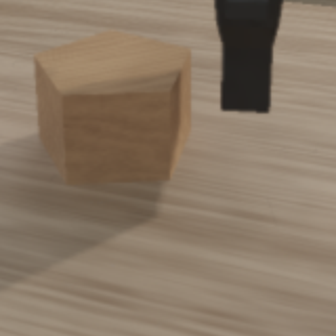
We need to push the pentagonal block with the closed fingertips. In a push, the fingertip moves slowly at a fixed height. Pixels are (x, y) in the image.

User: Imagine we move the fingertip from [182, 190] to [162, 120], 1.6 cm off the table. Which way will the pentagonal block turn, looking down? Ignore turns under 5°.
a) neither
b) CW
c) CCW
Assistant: c
